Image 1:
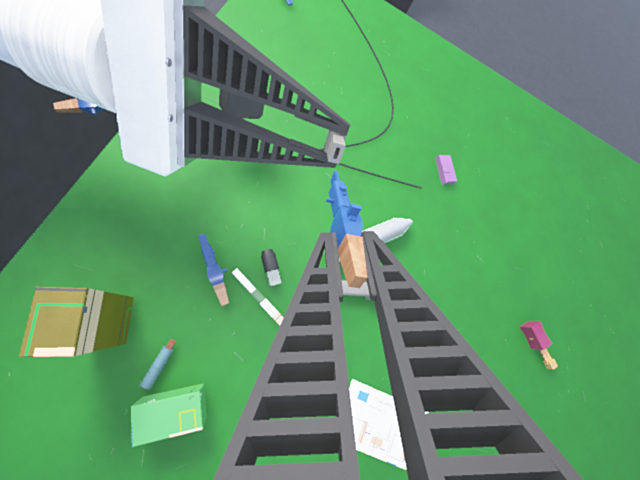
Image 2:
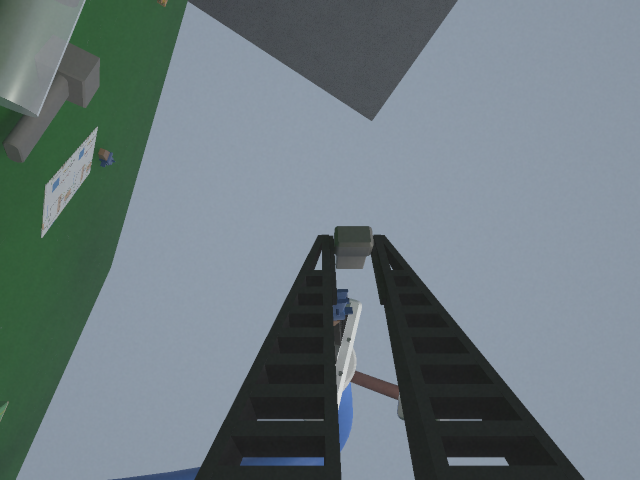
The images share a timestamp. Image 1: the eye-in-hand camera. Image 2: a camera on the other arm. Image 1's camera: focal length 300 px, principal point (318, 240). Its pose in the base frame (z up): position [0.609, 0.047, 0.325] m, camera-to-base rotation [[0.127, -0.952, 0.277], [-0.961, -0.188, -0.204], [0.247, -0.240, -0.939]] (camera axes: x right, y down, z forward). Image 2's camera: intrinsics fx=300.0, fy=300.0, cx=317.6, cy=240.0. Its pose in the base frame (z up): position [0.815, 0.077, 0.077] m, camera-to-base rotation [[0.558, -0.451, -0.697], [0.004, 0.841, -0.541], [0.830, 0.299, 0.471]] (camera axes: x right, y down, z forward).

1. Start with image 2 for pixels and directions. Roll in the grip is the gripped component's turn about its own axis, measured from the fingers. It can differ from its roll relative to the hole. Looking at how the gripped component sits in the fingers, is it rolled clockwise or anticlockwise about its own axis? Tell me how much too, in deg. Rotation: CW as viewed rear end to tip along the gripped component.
Clockwise, 20°

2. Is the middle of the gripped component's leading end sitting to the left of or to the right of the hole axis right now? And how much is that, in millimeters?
Left, 1.1 mm

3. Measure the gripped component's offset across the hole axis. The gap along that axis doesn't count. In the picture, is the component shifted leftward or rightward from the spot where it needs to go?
It's shifted leftward.

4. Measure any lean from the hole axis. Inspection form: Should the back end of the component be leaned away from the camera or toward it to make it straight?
The back end should be leaned 4° toward the camera.

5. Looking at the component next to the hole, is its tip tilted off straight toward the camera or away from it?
Its tip is tilted off toward the camera.

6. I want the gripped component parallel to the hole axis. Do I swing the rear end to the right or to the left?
Right

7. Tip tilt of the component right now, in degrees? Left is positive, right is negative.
-4°

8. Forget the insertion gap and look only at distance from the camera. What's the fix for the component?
Move it away from the camera.

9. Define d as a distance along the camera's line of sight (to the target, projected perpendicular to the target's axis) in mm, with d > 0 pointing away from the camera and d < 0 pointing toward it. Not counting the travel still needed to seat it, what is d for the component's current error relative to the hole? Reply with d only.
-3.7

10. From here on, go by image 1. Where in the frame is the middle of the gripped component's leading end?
(333, 175)

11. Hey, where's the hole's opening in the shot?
(336, 153)

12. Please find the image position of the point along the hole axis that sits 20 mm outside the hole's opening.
(339, 168)

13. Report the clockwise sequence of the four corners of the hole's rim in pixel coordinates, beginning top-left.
(336, 147), (340, 148), (336, 159), (332, 158)

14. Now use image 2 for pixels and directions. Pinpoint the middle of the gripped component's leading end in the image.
(341, 290)

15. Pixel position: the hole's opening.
(349, 261)

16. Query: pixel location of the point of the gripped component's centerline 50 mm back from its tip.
(333, 314)

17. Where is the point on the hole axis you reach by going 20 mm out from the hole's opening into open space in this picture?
(345, 279)

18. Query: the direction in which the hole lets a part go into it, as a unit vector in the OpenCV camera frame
[0.00, -0.54, -0.84]

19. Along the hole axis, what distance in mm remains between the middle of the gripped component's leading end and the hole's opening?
27.2 mm

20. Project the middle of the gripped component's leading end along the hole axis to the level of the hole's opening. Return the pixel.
(345, 268)

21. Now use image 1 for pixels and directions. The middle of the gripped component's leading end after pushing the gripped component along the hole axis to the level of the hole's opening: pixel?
(330, 154)
